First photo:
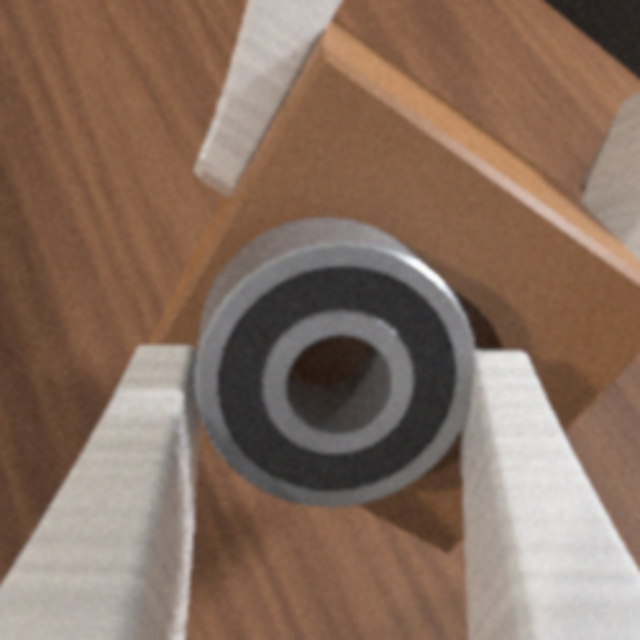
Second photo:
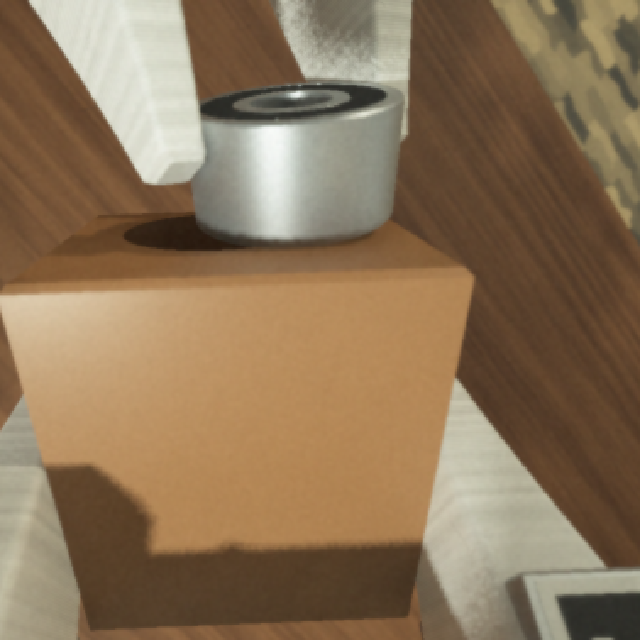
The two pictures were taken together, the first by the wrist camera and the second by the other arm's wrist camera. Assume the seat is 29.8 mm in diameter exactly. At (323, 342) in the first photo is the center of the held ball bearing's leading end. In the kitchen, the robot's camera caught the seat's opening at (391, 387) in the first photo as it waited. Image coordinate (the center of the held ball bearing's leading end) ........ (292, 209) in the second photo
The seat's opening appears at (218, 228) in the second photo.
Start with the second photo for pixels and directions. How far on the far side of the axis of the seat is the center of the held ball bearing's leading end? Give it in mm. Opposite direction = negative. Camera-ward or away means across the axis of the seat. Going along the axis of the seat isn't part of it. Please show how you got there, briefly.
The second photo: leading end at (292, 209), seat at (218, 228)
The first photo: leading end at (323, 342), seat at (391, 387)
Let g be the gap along the axis, d the offset away from the second photo's camera, and s the offset to the right in the second photo
s ≈ 11.4 mm
In the second photo it looks 2.3 mm out along the axis: 0.98 g + 0.18 d - 0.01 s = 2.3
In the first photo it looks -7.5 mm across the axis (right is positive): -0.69 d - 0.72 s = -7.5
Solving: g = 2.7 mm, d = -1.0 mm
Answer: -1.0
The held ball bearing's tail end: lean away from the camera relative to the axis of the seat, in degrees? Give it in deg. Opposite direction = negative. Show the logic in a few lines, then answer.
If it were straight, the held ball bearing would be seen about 81° from end-on
It's seen about 71° from end-on
Its tail end leans 81 - 71 = 10° toward the camera, so its leading end points away from the camera
Answer: -10
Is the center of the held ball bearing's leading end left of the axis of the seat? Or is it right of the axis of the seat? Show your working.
Leading end at (292, 209), seat at (218, 228)
Gap along the axis ≈ 2.7 mm
Pushed straight in, it lands at (292, 228)
Its miss has a component of 73.2 px right
Scale that way ≈ 6.41 px/mm
Offset = 73.2 / 6.41 = 11.4 mm
Answer: Right
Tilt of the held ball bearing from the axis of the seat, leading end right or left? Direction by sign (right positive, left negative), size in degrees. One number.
+2
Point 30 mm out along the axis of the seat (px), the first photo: (409, 535)
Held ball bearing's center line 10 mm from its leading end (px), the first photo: (333, 371)
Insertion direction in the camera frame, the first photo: [0.01, -0.53, 0.85]
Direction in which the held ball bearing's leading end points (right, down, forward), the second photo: [0.08, 0.77, 0.63]
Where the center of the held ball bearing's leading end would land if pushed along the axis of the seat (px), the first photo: (323, 333)
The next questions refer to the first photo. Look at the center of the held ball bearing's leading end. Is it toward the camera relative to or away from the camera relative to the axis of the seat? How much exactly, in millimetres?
Toward, 8.0 mm
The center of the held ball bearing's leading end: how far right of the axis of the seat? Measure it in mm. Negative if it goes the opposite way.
-8.2
